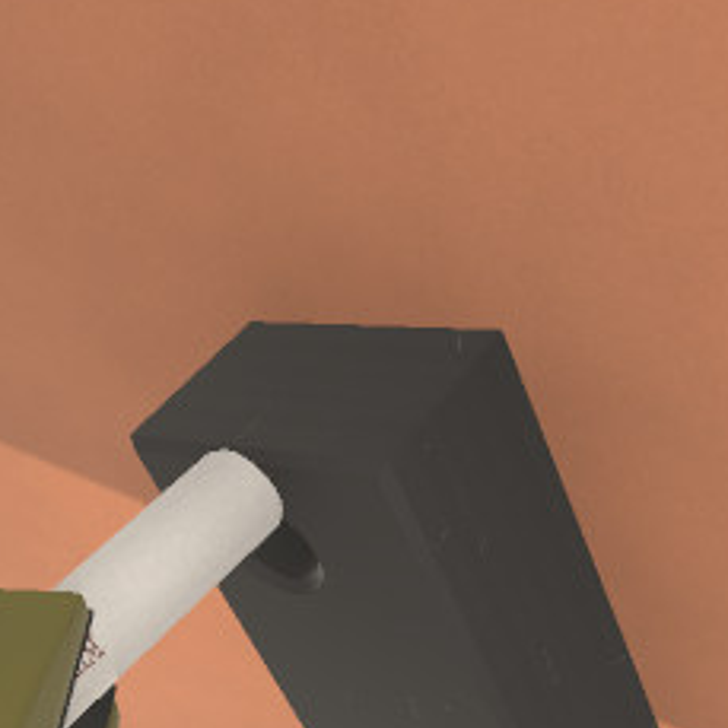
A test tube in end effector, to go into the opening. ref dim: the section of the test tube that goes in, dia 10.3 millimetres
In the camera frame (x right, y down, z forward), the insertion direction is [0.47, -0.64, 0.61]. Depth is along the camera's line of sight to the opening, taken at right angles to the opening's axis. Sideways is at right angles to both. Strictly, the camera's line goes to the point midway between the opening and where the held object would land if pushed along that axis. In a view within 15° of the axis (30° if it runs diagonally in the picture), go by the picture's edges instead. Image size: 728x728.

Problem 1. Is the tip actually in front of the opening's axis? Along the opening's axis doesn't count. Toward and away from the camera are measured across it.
Yes
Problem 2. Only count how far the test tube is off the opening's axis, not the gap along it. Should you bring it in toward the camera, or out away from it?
Out away from it
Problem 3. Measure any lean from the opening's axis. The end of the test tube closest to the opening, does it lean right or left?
It leans right.
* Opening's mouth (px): (267, 546)
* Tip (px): (248, 485)
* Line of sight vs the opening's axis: 62 degrees
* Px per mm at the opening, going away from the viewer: 4.3
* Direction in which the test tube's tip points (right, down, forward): [0.55, -0.62, 0.55]
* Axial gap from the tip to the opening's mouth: 1.8 mm
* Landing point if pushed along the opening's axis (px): (258, 474)
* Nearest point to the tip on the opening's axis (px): (257, 557)
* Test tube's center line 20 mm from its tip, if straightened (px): (119, 620)
